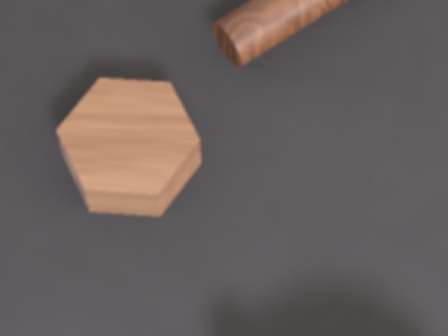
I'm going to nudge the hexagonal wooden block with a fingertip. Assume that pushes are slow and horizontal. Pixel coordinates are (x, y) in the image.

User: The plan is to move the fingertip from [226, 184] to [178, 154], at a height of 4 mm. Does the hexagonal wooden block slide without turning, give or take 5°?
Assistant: No.
